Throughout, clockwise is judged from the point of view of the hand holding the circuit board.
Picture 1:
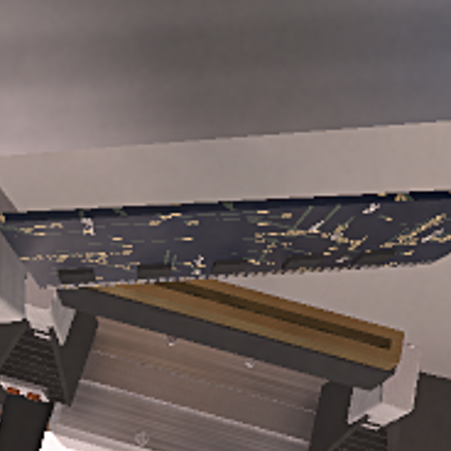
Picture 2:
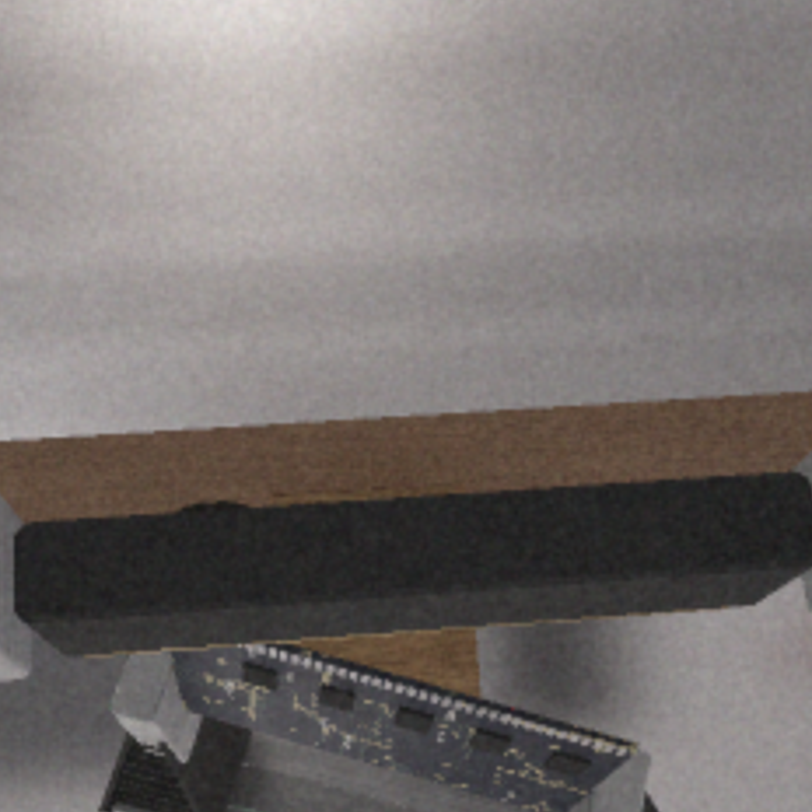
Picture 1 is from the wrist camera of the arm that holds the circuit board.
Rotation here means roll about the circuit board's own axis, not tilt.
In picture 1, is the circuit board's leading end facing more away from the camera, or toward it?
Away
